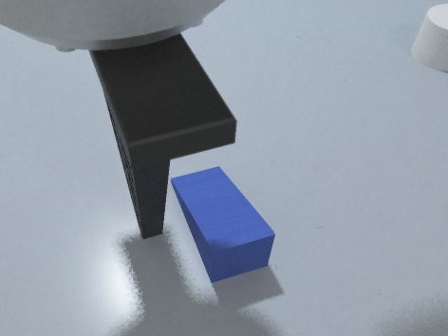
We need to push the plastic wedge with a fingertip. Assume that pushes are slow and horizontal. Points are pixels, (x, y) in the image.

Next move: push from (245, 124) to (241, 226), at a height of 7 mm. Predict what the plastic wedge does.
It slides along with almost no turn.
